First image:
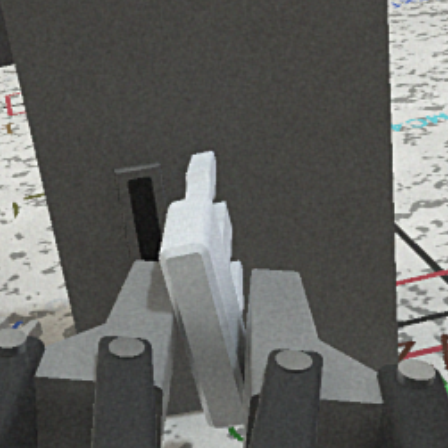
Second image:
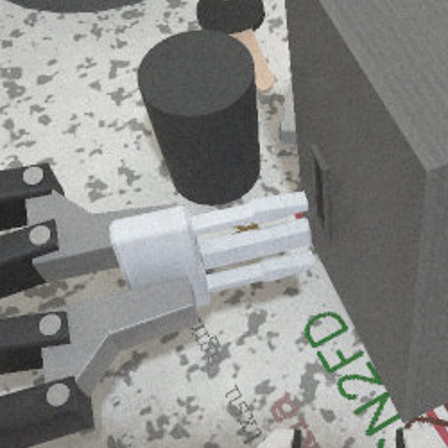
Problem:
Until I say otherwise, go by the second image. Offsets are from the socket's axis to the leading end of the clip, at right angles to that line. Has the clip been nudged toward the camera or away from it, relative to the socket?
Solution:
Toward it
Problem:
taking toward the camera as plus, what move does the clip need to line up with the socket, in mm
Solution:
-13 mm
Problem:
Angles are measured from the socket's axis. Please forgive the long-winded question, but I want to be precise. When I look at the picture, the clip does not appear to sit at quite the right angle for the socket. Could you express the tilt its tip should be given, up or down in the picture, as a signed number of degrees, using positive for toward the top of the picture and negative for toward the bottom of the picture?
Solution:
+8.2°
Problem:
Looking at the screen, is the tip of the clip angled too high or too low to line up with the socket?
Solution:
Too low
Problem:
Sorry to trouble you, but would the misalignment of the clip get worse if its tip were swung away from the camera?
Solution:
No
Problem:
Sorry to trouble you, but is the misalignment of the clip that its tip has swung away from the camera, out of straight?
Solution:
No
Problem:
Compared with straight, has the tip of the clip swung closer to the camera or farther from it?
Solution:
closer
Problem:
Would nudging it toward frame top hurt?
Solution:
No
